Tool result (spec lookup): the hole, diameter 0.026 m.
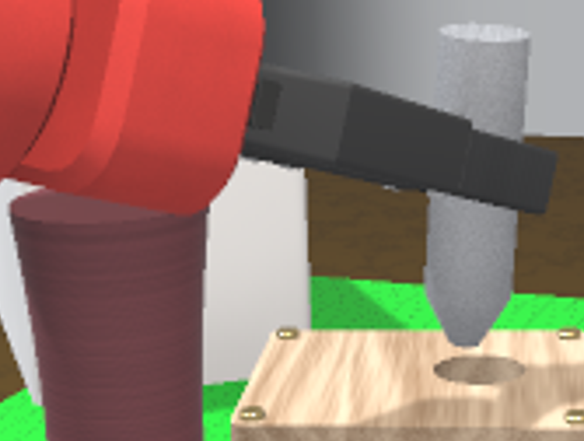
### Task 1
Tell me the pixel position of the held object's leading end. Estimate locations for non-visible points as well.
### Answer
(464, 341)
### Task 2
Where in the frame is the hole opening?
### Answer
(479, 369)
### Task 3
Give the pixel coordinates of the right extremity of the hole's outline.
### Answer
(525, 369)
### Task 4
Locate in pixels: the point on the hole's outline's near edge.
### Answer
(479, 384)
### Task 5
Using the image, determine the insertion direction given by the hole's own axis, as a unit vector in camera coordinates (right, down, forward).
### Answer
[0.05, 0.98, 0.21]
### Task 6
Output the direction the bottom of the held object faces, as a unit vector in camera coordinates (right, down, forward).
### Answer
[-0.03, 0.96, 0.28]
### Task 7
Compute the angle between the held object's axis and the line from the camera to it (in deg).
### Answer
68
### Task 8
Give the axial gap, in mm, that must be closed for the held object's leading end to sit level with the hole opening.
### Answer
10 mm
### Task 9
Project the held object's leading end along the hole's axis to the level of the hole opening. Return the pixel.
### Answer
(465, 374)
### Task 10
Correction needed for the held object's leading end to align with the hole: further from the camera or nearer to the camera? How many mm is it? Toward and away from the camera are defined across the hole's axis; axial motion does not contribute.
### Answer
Hard to tell from this view: probably between 1 mm further and 14 mm further. A closer look or another angle would help.
